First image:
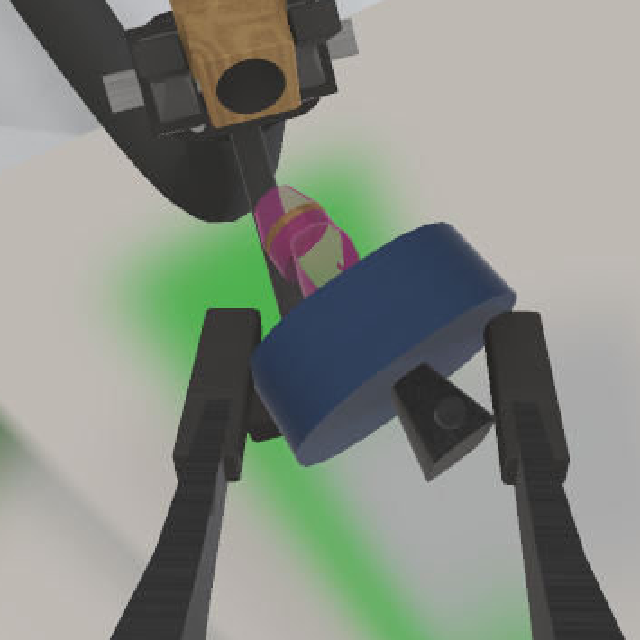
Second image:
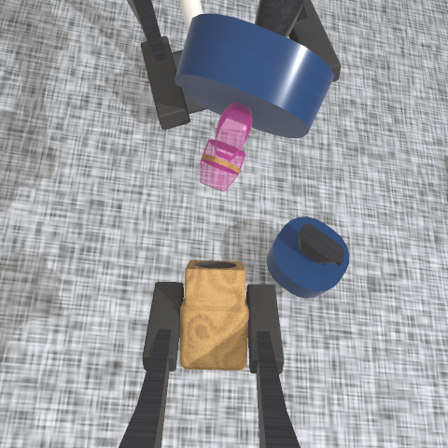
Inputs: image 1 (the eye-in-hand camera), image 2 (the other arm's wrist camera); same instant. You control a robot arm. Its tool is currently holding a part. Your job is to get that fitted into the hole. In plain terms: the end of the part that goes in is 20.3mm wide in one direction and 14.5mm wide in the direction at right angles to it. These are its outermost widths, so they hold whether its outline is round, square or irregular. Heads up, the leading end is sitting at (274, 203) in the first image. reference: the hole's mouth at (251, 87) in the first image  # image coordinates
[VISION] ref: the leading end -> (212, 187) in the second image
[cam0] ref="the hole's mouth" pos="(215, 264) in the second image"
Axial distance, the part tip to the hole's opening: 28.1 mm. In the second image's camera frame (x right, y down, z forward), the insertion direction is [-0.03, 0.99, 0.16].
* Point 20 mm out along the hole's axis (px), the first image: (273, 167)
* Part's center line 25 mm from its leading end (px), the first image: (343, 295)
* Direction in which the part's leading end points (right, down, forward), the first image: [-0.58, -0.76, 0.28]
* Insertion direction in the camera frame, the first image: [-0.28, -0.90, 0.33]
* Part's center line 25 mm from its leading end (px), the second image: (237, 119)
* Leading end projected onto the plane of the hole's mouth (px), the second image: (210, 264)
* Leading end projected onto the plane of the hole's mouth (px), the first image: (242, 90)
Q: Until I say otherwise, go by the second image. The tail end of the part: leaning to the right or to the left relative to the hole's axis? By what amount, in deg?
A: 19.4° right
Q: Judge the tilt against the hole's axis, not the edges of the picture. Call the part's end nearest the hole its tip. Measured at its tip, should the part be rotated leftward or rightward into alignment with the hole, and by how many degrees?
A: Rightward, 19.4°
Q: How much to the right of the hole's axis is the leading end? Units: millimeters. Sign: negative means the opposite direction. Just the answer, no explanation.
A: -2.0
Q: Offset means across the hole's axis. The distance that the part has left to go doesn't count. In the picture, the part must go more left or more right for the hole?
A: More right
